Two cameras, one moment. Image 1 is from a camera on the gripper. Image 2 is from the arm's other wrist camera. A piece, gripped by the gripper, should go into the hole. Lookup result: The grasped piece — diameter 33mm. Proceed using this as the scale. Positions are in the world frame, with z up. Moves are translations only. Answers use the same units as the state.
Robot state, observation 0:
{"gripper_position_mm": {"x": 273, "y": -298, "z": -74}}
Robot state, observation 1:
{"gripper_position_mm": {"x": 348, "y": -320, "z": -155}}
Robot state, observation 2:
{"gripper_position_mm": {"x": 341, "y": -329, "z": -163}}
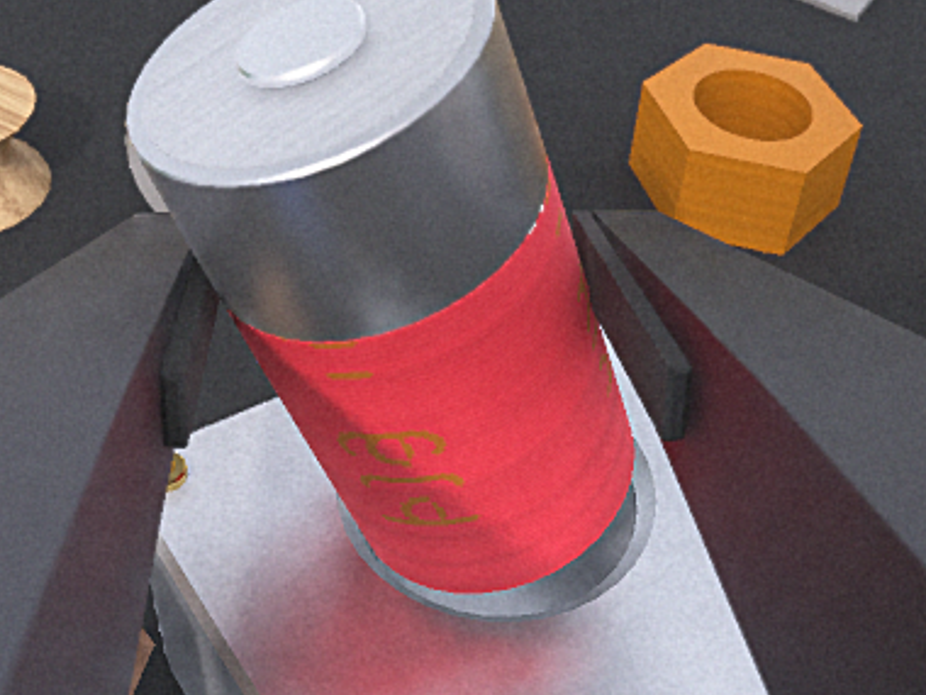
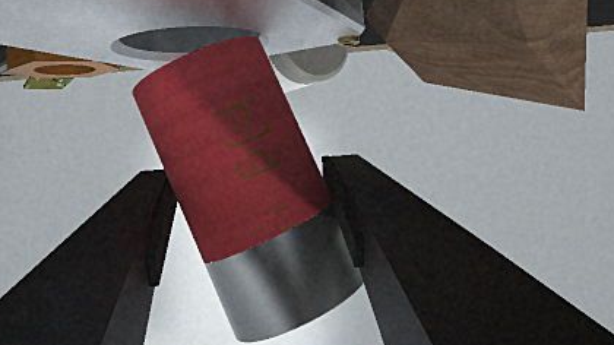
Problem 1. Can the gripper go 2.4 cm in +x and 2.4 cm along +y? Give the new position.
{"x": 365, "y": -305, "z": -163}
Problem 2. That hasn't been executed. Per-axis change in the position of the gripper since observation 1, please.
{"x": -7, "y": -9, "z": -8}
